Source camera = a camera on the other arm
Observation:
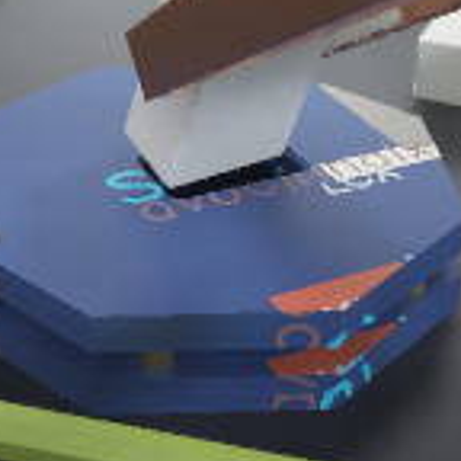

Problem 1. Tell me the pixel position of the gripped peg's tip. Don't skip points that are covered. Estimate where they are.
[203, 145]
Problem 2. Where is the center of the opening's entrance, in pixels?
[223, 162]
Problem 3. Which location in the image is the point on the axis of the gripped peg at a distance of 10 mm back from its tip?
[216, 106]
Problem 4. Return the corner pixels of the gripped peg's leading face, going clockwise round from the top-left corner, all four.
[129, 135], [234, 107], [275, 155], [169, 187]
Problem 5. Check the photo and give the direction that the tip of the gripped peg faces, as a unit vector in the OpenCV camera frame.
[-0.25, 0.73, 0.64]
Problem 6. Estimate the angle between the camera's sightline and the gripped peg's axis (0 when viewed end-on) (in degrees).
49°
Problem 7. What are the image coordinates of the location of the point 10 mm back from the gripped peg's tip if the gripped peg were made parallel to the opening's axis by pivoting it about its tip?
[204, 97]
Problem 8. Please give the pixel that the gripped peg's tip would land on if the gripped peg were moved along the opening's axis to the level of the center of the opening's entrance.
[203, 159]
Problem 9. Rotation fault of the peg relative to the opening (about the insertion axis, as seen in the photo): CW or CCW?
CCW
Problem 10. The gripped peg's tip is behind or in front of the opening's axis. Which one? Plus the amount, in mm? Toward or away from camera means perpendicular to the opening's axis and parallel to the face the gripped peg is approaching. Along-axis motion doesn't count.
Behind, 1.1 mm
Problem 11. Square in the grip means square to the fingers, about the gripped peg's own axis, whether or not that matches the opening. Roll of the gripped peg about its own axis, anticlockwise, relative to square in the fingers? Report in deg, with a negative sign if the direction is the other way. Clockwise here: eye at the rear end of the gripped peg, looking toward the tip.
0
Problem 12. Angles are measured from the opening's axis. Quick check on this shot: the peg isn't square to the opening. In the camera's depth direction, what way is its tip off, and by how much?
Away from the camera, 15°
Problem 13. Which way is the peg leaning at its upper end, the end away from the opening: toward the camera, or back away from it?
Toward the camera
